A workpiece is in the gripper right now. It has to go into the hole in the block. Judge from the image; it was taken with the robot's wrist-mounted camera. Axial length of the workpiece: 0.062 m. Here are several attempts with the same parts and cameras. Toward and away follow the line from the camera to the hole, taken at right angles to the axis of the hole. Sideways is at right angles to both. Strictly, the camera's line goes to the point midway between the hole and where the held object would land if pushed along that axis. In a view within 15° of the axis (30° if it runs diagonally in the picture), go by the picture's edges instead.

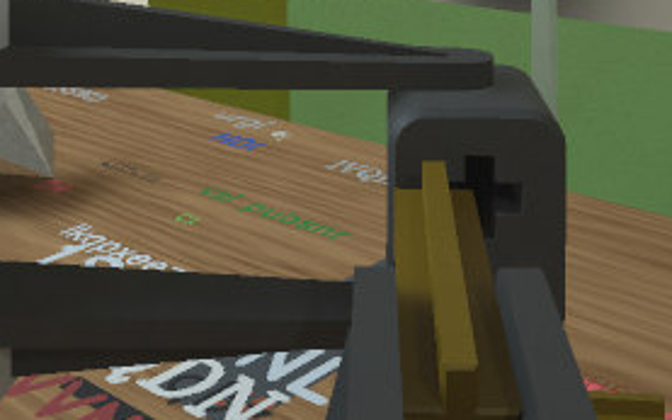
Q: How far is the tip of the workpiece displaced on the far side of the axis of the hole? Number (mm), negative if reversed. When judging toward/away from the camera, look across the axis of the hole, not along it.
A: -3.1

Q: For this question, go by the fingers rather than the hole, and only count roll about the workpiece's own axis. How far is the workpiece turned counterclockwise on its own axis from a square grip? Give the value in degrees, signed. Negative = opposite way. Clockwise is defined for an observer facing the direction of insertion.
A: 0.0

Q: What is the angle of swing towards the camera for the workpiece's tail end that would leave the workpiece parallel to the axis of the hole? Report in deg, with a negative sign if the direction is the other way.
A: +1.0

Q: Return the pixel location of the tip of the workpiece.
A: (433, 199)

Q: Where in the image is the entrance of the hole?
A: (480, 198)

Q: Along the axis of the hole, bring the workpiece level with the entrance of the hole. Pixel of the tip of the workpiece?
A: (431, 187)

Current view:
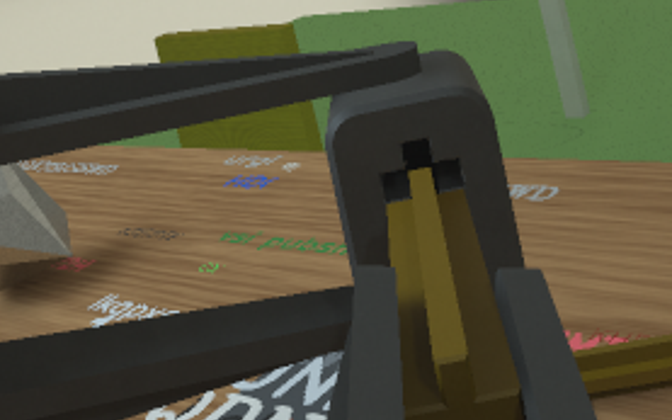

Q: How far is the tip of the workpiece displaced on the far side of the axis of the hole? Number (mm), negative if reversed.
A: +0.2

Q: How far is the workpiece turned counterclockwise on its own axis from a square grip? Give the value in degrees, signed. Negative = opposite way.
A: +12.2

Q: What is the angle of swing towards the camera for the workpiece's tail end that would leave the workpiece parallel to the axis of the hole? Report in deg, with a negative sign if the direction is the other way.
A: +0.2

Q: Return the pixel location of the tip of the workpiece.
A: (427, 206)

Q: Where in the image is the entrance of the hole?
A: (422, 180)

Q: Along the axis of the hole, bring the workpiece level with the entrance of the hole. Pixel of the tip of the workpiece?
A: (422, 181)

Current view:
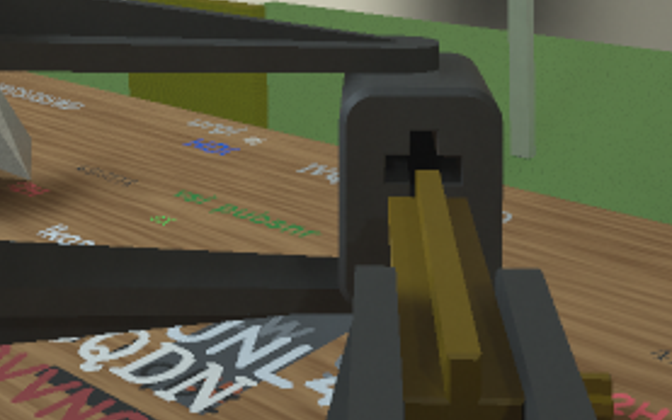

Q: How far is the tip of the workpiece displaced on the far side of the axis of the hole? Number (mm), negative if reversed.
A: -0.2

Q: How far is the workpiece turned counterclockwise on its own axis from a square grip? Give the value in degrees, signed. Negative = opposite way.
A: 0.0

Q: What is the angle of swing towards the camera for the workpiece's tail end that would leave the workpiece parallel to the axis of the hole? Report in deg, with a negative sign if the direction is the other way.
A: 0.0

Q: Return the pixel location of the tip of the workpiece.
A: (427, 207)

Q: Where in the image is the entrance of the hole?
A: (423, 169)

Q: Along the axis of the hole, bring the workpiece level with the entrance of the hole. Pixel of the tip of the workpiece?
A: (420, 169)

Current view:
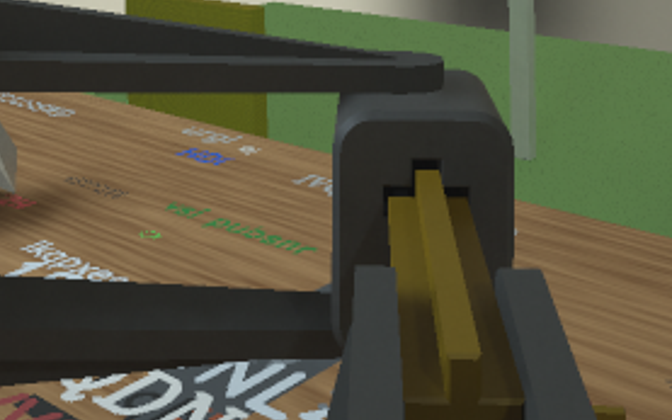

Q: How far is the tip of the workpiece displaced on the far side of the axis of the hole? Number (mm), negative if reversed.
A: 0.0

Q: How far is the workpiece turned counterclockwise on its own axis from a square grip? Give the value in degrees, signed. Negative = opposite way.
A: 0.0

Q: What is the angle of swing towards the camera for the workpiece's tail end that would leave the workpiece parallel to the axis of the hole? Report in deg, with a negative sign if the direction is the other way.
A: 0.0

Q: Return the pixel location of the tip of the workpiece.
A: (427, 207)

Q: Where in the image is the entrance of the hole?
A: (426, 202)

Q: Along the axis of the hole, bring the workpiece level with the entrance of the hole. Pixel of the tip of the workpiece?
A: (426, 202)

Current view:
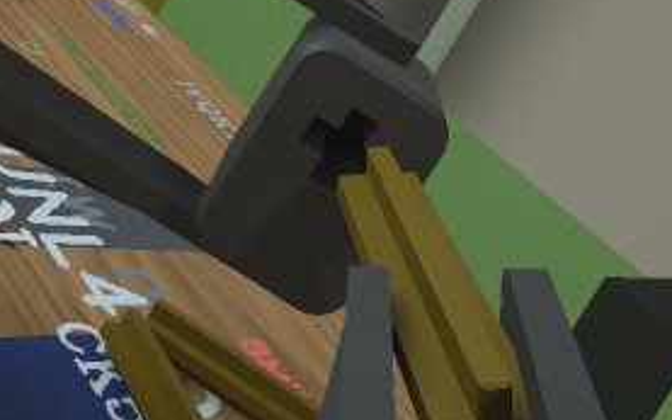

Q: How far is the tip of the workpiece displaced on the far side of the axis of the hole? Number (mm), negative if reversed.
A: +3.2

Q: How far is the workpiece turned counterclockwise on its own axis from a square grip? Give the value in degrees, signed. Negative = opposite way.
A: -0.5

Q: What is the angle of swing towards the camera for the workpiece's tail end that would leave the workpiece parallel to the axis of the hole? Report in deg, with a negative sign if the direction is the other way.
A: +5.6

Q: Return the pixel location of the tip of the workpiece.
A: (375, 183)

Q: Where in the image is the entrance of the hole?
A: (343, 151)

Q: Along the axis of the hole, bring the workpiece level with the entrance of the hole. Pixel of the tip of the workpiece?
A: (375, 172)

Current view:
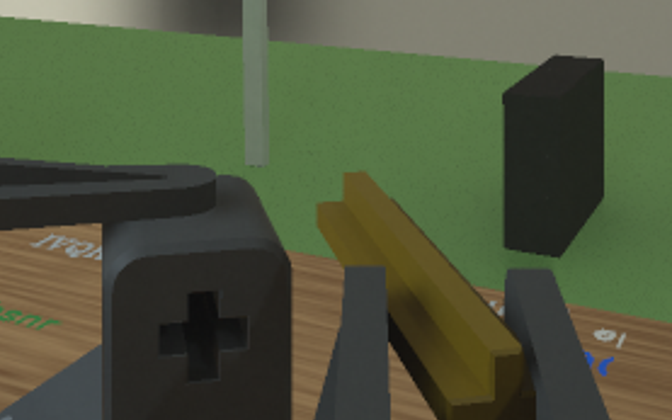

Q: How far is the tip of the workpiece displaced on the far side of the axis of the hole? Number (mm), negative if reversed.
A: -7.6

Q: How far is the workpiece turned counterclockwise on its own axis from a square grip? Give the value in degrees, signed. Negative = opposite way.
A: 0.0

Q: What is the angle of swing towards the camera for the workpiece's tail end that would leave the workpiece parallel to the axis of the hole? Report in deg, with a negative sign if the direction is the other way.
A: +0.1

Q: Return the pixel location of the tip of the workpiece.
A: (353, 210)

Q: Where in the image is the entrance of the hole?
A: (203, 336)

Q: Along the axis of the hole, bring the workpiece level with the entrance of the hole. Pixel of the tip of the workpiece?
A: (350, 205)

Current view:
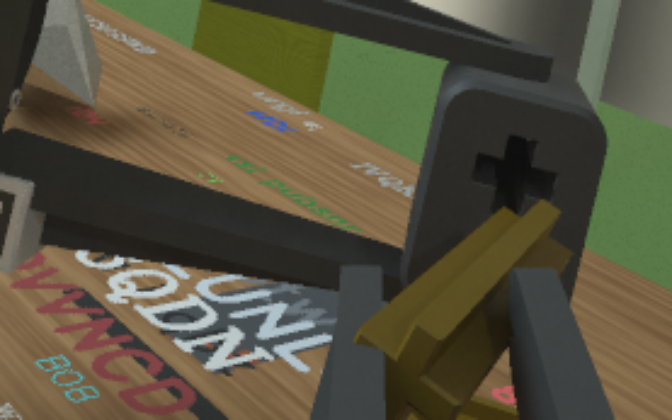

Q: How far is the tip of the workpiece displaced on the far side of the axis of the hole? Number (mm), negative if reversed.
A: +5.3

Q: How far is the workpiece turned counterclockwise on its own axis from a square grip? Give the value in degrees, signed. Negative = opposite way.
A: -29.2

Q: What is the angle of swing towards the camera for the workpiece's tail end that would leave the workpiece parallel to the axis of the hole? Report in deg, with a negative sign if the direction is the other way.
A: -7.1

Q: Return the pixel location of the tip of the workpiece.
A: (533, 238)

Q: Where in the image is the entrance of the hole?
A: (513, 177)

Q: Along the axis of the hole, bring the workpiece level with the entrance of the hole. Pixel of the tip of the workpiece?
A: (527, 208)

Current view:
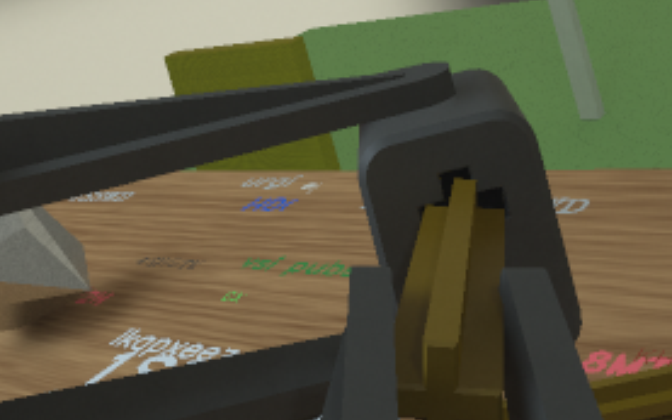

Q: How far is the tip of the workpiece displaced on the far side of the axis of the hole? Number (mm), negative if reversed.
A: +0.5

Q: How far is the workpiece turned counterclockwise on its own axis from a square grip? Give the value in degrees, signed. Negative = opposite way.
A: -0.1

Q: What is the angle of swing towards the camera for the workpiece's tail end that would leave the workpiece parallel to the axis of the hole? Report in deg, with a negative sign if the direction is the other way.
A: -3.8

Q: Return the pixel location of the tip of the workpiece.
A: (465, 217)

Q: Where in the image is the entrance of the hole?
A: (464, 212)

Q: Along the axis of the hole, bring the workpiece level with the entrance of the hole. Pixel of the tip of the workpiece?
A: (464, 215)
